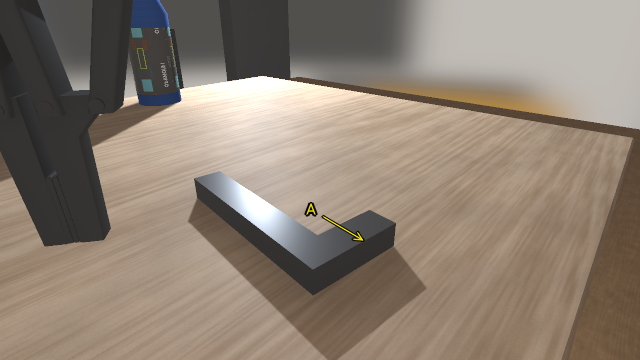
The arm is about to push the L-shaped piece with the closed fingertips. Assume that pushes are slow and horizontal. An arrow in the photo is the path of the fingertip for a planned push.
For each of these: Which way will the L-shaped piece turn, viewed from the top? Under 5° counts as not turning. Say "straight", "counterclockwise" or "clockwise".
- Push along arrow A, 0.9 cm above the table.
clockwise
